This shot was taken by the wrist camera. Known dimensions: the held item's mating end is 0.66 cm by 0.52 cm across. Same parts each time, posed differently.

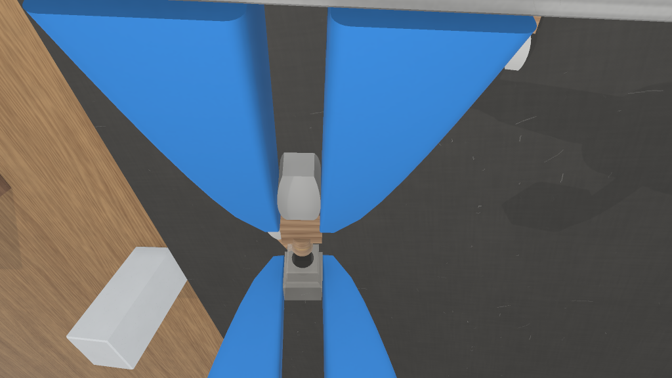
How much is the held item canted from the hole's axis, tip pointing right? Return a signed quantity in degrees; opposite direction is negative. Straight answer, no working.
0
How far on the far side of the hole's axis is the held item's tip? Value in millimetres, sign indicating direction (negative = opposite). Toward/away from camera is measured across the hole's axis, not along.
0.0
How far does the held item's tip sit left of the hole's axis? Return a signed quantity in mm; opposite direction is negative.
0.0
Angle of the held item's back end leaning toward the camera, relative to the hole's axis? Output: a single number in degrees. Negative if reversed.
0
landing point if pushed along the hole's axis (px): [302, 257]

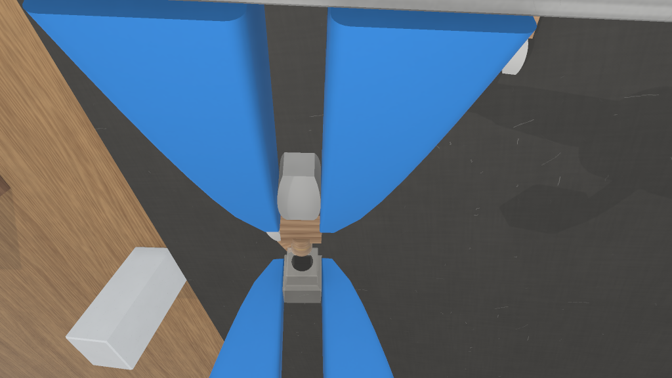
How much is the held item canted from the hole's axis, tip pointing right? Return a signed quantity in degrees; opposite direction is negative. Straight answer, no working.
0
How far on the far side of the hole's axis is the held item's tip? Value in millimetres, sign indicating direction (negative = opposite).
0.0
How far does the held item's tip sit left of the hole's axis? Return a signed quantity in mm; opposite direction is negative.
0.0
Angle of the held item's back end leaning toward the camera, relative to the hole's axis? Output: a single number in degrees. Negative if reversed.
0
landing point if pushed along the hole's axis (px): [302, 261]
